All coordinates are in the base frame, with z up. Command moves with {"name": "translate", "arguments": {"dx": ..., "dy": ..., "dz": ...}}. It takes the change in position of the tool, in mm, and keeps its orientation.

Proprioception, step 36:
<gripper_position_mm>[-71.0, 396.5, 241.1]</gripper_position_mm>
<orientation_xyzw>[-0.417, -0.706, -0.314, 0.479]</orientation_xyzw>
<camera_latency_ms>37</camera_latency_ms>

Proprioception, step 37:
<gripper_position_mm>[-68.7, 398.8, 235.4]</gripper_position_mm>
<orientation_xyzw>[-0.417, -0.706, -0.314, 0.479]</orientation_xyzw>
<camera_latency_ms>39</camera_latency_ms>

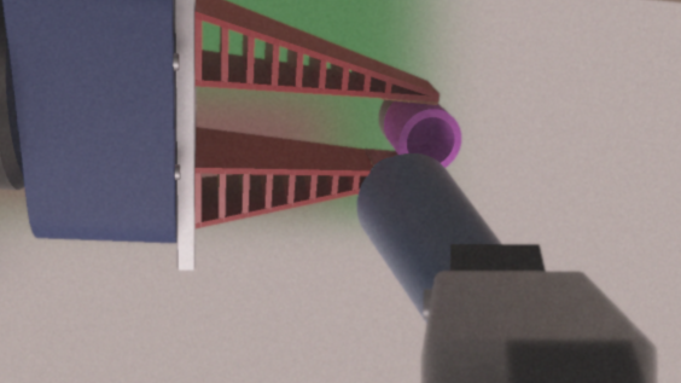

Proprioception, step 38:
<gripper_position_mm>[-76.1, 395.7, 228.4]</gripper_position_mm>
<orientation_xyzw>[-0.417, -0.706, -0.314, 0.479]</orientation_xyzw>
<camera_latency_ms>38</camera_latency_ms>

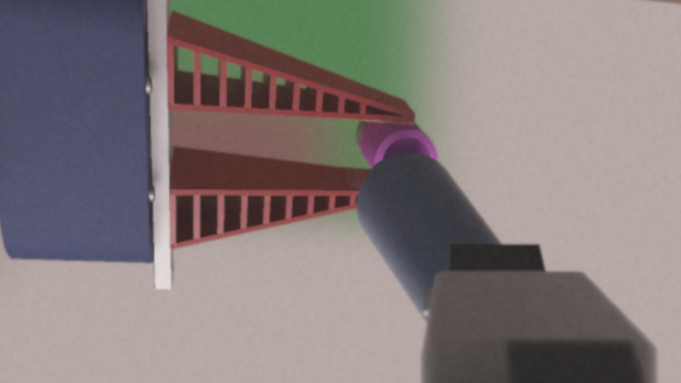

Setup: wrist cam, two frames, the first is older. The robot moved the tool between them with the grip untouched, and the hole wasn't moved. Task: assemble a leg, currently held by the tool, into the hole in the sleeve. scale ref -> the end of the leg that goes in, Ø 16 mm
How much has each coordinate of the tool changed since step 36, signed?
[-5.1, -0.8, -12.7]

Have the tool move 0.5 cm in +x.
{"name": "translate", "arguments": {"dx": 5.0, "dy": 0.0, "dz": 0.0}}
